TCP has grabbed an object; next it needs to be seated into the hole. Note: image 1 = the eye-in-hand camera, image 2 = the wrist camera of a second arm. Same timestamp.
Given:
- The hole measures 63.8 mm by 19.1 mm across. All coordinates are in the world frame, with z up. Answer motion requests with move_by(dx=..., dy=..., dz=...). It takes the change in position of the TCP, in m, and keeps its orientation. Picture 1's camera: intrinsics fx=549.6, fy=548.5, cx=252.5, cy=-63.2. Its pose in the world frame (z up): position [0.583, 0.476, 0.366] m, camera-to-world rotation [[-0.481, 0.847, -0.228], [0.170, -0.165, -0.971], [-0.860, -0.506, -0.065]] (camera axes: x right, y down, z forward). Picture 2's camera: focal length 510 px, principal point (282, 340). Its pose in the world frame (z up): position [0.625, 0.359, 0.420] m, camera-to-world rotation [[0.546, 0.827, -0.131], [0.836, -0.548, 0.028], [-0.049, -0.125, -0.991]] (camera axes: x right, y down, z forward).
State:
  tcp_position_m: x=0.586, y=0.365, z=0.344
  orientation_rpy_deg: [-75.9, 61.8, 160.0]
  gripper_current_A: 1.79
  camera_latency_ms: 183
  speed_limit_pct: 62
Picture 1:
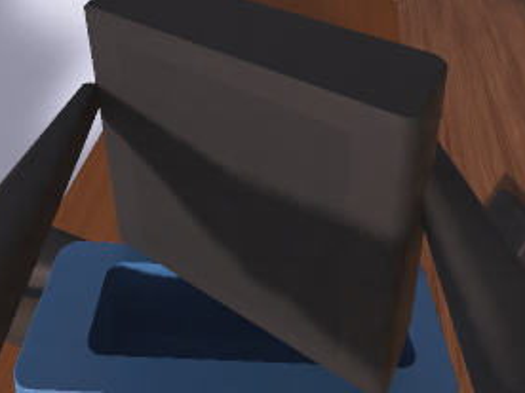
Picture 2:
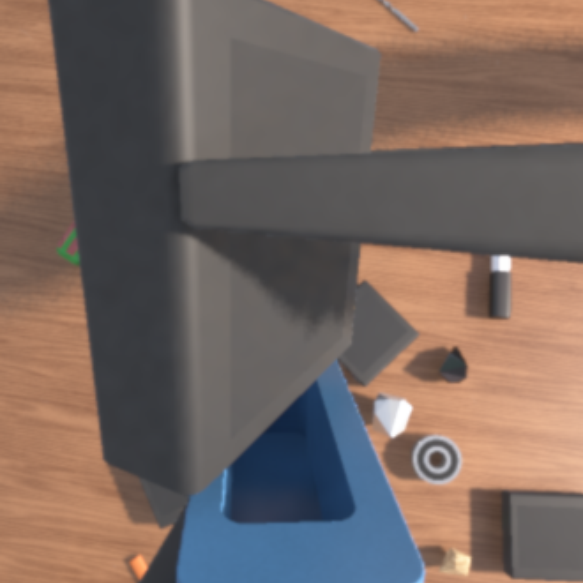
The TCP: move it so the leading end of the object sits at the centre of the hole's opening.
move_by(dx=0.006, dy=0.001, dz=-0.003)
